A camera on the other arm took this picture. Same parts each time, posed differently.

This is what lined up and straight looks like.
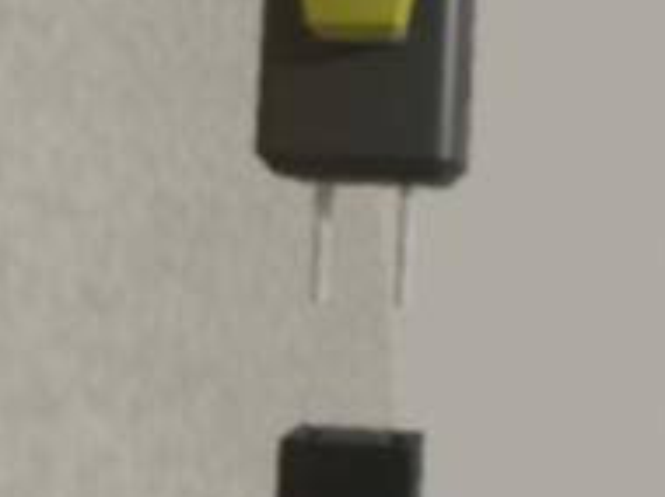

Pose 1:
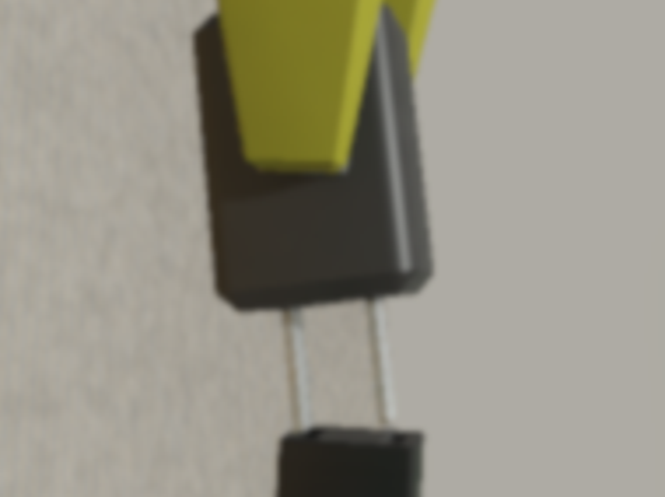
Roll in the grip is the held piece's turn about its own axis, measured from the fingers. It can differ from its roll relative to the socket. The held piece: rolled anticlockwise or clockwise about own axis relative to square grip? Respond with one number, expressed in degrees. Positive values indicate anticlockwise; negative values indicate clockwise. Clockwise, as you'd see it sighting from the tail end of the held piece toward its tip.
0

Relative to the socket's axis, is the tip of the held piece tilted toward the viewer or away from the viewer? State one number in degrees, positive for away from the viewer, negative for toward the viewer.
-5

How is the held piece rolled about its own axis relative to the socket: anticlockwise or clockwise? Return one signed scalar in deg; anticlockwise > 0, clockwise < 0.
-1

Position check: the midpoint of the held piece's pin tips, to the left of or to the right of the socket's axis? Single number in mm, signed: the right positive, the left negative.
-1

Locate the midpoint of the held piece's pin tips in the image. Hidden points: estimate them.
(345, 426)

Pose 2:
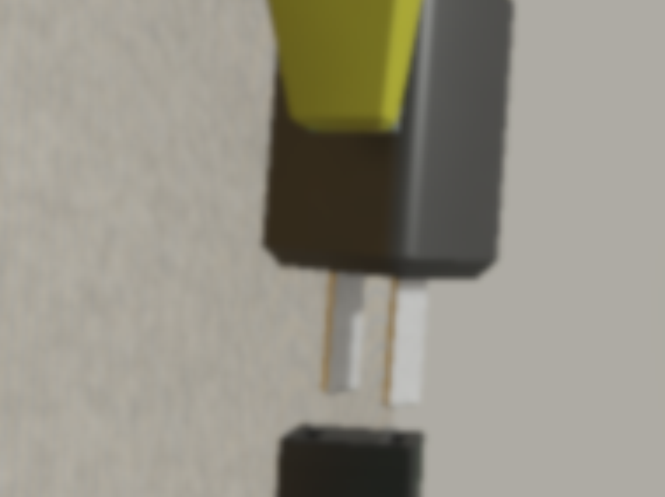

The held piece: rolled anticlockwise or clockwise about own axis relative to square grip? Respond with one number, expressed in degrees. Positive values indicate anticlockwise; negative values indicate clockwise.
-25

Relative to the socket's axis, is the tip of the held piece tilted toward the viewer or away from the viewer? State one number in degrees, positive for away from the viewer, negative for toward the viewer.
1

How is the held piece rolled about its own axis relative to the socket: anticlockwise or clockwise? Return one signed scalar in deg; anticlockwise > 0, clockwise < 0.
-34

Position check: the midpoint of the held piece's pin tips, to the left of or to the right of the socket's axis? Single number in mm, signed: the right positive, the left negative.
2

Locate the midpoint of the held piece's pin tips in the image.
(369, 398)

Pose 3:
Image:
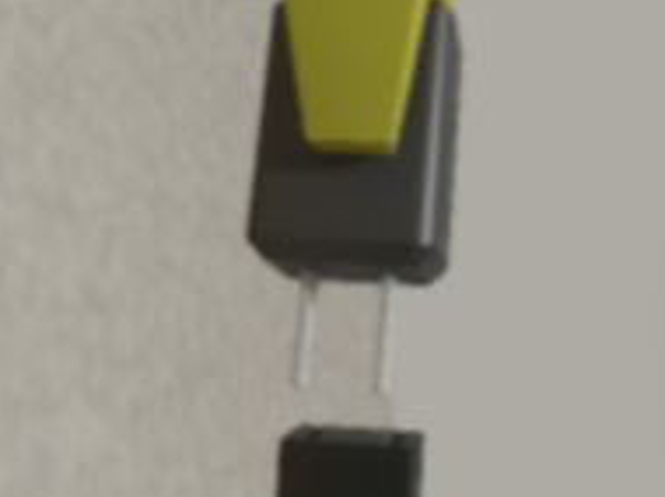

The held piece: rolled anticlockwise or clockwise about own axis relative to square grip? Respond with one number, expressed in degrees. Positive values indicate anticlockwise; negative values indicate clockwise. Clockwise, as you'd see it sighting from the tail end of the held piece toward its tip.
-4

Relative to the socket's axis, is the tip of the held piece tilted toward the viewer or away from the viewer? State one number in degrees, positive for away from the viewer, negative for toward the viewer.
-12

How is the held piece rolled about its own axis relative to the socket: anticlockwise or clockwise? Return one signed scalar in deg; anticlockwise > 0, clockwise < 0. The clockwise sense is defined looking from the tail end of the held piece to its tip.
0

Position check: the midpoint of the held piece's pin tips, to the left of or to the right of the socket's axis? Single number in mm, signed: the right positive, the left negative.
-3

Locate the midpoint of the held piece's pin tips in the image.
(338, 391)

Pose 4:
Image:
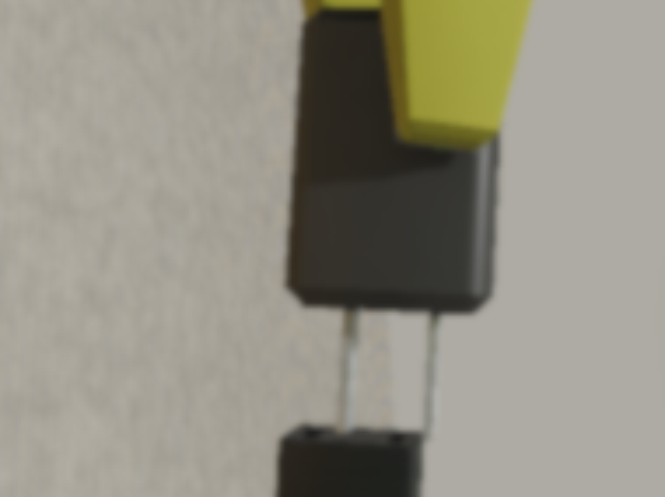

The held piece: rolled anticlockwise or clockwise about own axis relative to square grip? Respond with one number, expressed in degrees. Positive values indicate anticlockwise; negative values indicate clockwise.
-21

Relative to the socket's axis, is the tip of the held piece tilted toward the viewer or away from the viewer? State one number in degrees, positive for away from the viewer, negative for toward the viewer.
-3

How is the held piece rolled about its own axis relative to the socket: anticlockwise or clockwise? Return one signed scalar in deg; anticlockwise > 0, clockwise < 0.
2

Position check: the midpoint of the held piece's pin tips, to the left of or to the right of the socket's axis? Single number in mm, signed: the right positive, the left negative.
5

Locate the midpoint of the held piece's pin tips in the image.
(386, 434)

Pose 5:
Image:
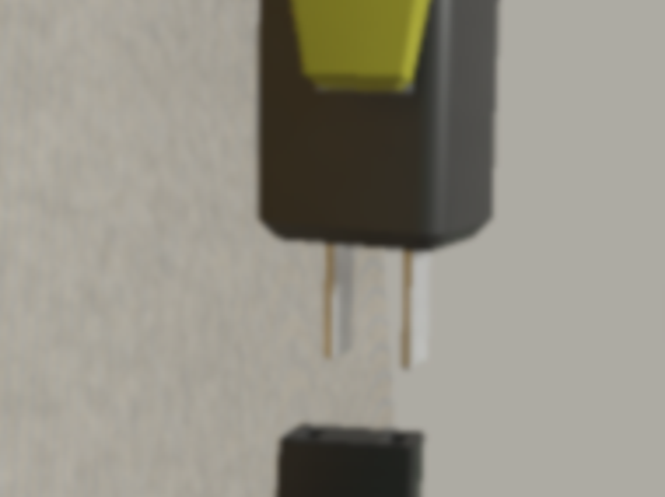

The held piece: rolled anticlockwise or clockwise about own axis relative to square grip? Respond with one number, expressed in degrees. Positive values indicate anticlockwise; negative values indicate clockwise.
-16

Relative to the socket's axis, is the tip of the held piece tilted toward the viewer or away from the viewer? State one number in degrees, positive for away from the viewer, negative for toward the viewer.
8

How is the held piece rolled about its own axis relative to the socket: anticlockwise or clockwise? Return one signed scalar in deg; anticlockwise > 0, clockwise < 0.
-16

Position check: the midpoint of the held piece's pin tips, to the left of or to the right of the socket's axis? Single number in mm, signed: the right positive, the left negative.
3

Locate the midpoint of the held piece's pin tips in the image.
(375, 359)

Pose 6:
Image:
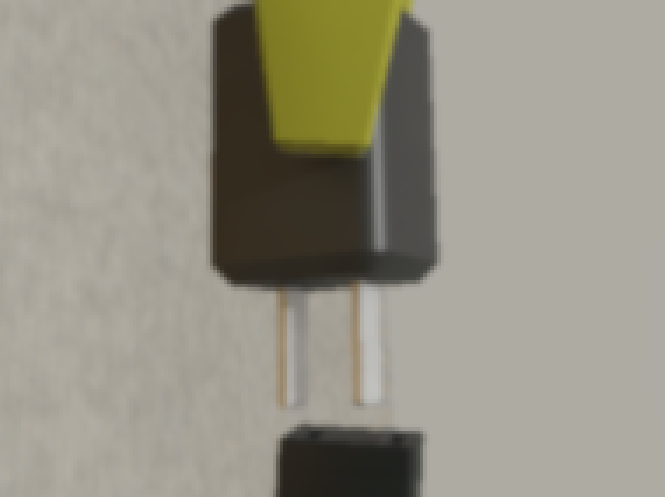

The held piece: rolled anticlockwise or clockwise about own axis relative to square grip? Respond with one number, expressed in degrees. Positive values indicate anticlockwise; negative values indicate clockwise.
-26

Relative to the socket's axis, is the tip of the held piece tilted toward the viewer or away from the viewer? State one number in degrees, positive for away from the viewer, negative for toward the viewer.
-8

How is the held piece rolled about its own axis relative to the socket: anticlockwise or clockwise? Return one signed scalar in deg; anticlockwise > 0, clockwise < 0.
-17

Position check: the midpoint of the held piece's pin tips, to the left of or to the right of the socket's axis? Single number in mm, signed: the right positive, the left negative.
-4

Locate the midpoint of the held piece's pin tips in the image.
(330, 405)
